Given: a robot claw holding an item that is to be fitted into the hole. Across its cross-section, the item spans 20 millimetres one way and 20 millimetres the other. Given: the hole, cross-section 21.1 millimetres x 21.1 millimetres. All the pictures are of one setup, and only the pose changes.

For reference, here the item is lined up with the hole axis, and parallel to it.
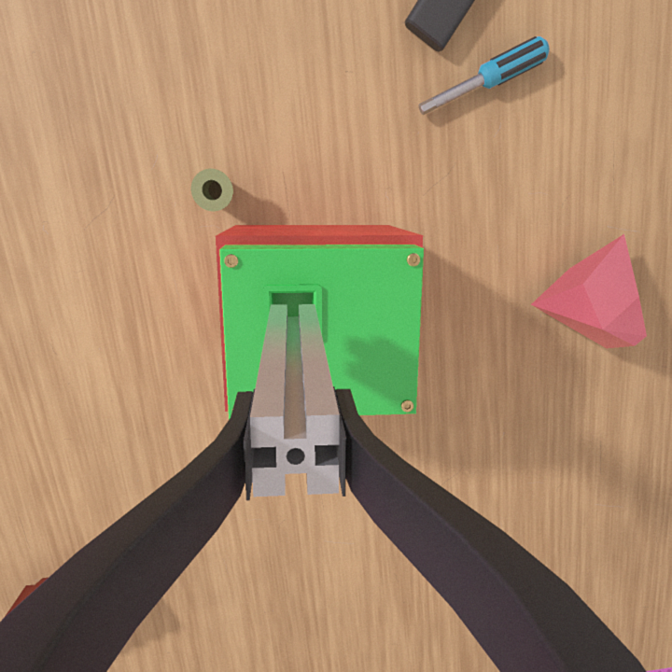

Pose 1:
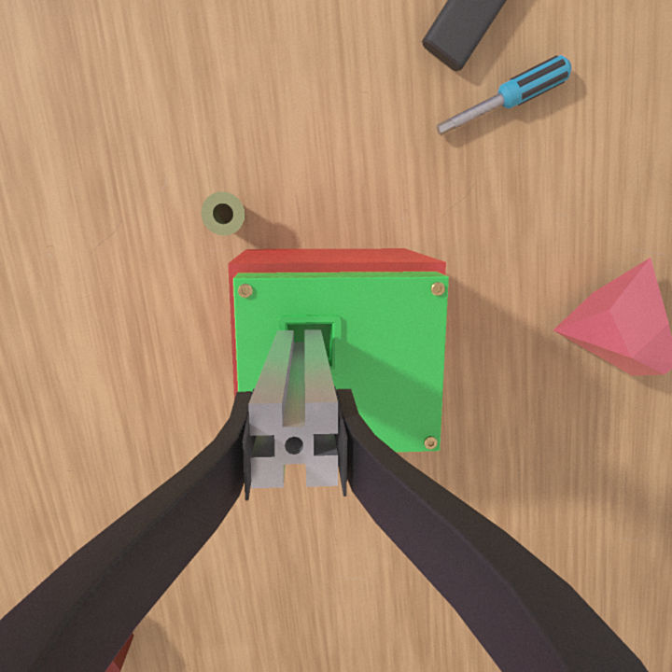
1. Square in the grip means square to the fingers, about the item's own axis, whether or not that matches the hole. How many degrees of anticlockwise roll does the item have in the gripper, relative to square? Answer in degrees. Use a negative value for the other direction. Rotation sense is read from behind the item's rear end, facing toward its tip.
-0.1
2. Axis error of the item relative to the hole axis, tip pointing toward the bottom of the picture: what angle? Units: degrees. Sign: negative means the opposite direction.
5.1
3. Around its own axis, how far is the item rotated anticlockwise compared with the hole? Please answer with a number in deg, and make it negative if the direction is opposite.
0.0
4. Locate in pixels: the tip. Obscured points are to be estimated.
(299, 351)

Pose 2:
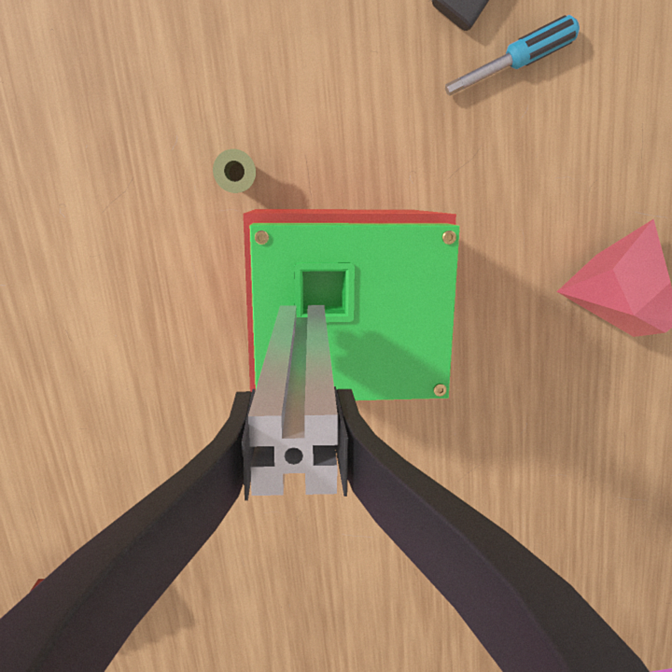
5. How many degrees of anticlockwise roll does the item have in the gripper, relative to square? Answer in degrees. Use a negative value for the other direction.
0.0
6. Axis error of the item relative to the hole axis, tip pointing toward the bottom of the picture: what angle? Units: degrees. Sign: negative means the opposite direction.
0.1
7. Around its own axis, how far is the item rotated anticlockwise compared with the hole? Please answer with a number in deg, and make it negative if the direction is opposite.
0.1
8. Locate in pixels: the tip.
(302, 326)
